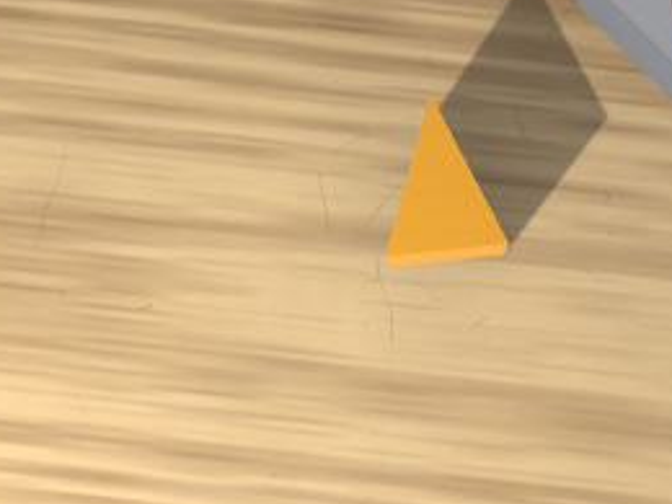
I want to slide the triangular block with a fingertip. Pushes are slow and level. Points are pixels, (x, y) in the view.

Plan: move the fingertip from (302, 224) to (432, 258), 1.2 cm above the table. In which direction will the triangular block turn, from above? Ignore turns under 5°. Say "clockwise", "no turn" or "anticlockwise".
anticlockwise

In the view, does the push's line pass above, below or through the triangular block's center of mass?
Below it

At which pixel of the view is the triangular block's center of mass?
(442, 205)

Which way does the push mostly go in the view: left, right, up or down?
right
